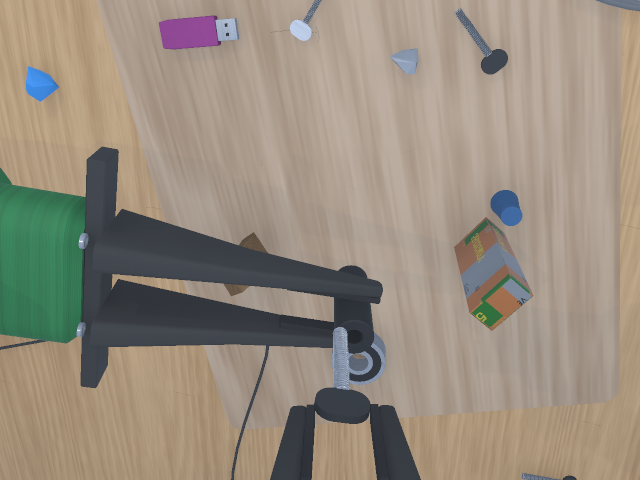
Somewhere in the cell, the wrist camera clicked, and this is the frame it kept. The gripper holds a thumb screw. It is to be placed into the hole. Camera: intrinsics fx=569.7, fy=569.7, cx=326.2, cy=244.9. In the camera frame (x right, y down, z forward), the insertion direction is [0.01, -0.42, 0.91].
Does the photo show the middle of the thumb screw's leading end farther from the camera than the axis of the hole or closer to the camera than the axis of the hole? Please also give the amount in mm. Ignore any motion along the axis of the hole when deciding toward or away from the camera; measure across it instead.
2.3 mm closer
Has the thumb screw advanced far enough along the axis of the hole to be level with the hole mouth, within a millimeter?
Yes
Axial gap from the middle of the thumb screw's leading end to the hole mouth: 0.2 mm
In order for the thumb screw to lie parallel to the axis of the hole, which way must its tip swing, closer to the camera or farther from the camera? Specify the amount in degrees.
0.7° farther
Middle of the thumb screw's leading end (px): (340,332)
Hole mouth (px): (354,337)
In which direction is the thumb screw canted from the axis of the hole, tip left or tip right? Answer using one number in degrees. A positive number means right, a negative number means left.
-0.4
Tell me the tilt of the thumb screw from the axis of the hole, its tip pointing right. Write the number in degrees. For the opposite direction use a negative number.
-0.4
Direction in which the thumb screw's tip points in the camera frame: [0.00, -0.43, 0.90]
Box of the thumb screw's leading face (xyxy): [332, 326, 347, 338]
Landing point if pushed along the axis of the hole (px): (340,332)
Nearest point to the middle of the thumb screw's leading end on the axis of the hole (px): (354,338)
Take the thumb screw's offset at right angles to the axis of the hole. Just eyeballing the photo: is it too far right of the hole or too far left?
It's too far left.
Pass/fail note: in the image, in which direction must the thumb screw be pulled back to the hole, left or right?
Right
